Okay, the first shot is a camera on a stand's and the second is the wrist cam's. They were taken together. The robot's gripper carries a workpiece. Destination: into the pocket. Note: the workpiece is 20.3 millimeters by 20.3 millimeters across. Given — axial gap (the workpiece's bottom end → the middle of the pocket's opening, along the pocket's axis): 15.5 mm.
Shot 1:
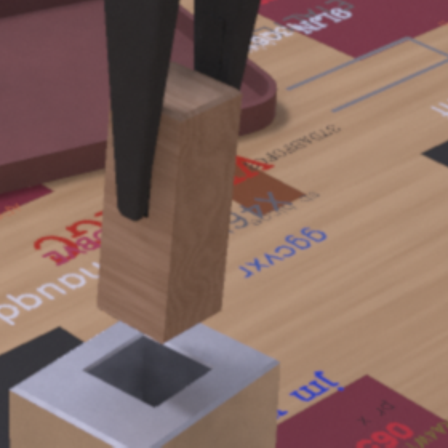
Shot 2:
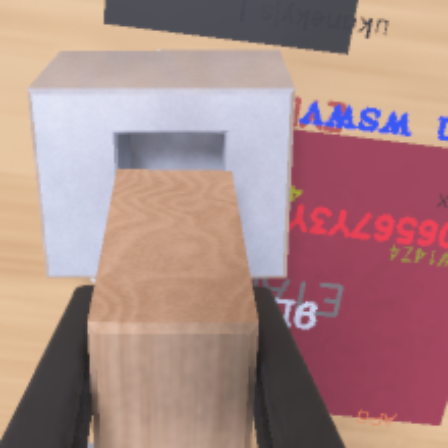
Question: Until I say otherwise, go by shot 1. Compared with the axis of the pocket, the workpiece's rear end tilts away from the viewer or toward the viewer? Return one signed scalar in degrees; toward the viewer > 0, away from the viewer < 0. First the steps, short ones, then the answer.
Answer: If it were straight, the workpiece would be seen about 57° from end-on
It's seen about 58° from end-on
Its rear end leans 58 - 57 = 1° away from the viewer, so its tip points toward the viewer
So: -1
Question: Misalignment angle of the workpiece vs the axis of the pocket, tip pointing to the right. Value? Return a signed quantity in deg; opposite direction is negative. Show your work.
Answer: Tip at (158, 312)
50 mm back along its center line: (174, 119)
If it were straight, that would be at (164, 120)
The difference has a component of 9.6 px to the right
At about 4.57 px/mm, that's 9.6 / 4.57 = 2.1 mm
Its rear end leans asin(2.1 / 50) = 2° that way, so its tip points to the left
So: -2
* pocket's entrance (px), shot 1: (149, 368)
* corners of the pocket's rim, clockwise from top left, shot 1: (85, 370), (144, 332), (212, 366), (154, 406)
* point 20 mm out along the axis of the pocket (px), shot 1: (151, 295)
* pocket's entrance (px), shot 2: (171, 186)
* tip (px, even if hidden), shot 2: (174, 221)
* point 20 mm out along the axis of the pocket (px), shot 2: (167, 222)
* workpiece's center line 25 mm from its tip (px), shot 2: (173, 281)
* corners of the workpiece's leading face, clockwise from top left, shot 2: (122, 172), (225, 174), (222, 267), (125, 266)
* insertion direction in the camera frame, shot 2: [0.01, -0.47, 0.88]
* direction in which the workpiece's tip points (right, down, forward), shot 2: [-0.03, -0.49, 0.87]
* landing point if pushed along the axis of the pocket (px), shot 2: (177, 193)
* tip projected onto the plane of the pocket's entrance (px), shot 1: (157, 369)
